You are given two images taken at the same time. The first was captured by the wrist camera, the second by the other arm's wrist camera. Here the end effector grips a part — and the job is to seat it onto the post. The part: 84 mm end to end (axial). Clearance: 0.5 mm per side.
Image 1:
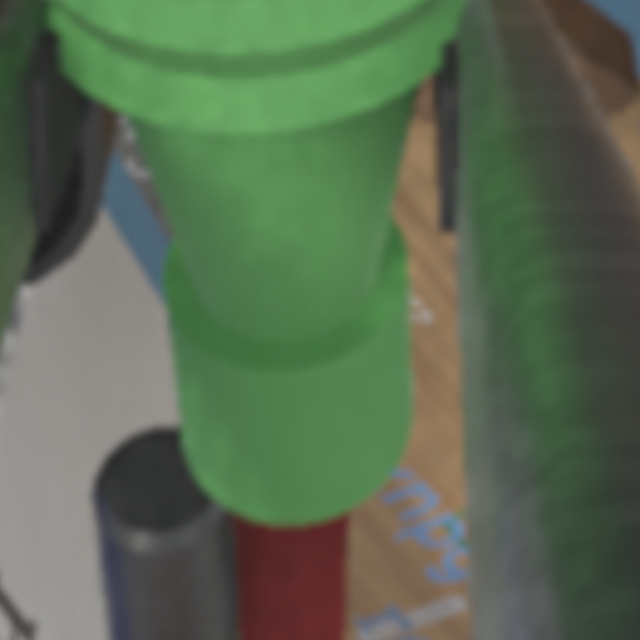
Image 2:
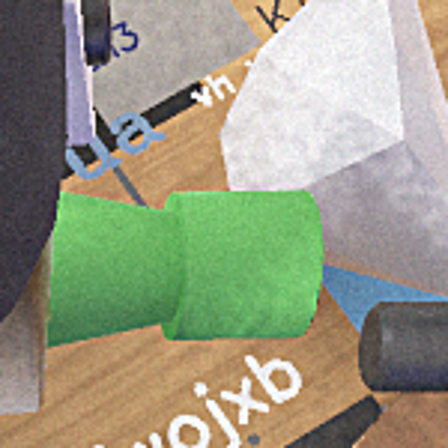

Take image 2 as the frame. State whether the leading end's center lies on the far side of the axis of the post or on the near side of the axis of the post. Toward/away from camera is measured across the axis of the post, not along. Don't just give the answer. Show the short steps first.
Image 2: leading end at (301, 265), post at (369, 347)
Image 1: leading end at (297, 417), post at (162, 478)
Let g be the gap along the axis, d the offset away from image 2's camera, and s the offset downward in image 2
s ≈ -10.2 mm
In image 2 it looks 9.1 mm out along the axis: 0.95 g + 0.3 d + 0.01 s = 9.1
In image 1 it looks 10.9 mm across the axis (right is positive): 0.62 d - 0.78 s = 10.9
Solving: g = 8.2 mm, d = 4.7 mm
Answer: Far side
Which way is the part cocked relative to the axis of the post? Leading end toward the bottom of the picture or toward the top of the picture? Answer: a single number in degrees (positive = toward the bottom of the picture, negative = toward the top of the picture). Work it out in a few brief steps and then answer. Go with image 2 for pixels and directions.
Leading end at (301, 265)
30 mm back along its center line: (70, 269)
If it were straight, that would be at (69, 263)
The difference has a component of 5.6 px toward the bottom of the picture
At about 8.14 px/mm, that's 5.6 / 8.14 = 0.7 mm
Its rear end leans asin(0.7 / 30) = 1° that way, so its leading end points toward the top of the picture
Answer: -1
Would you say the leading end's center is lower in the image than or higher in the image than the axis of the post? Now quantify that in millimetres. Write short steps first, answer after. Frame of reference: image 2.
Leading end at (301, 265), post at (369, 347)
Gap along the axis ≈ 8.2 mm
Pushed straight on, it lands at (365, 265)
Its miss has a component of 82.3 px toward the top of the picture
Scale that way ≈ 8.11 px/mm
Offset = 82.3 / 8.11 = 10.1 mm
Answer: Higher, 10.1 mm
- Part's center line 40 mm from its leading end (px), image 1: (268, 26)
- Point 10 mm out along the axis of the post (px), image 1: (155, 394)
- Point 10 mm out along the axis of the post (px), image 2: (291, 347)
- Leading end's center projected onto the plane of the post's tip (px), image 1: (299, 485)
